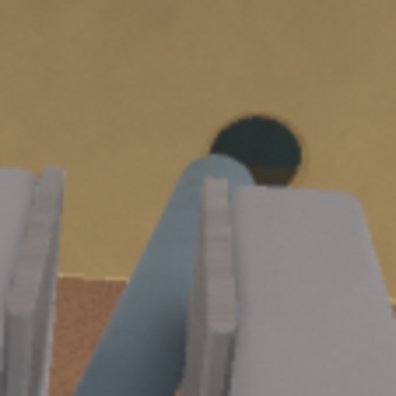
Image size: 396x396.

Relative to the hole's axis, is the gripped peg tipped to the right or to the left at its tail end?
left
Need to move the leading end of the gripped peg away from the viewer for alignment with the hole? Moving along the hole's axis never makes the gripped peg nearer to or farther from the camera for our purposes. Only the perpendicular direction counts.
yes
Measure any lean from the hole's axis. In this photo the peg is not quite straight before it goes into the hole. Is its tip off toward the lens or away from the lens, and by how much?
Away from the lens, 2°
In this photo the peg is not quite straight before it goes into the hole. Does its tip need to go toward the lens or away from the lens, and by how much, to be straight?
Toward the lens, 2°
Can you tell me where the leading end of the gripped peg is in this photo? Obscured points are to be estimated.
(216, 190)
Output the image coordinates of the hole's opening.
(254, 161)
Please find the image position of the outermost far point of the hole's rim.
(255, 203)
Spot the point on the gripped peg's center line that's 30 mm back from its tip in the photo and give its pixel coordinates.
(140, 361)
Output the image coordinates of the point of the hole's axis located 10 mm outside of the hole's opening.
(256, 211)
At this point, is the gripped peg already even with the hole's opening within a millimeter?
no
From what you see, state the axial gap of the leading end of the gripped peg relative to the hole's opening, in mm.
11.9 mm
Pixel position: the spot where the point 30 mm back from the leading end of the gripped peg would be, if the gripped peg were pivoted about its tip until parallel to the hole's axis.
(214, 375)
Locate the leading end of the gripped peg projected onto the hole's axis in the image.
(256, 221)
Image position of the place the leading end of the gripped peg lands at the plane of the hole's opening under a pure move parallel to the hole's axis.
(216, 132)
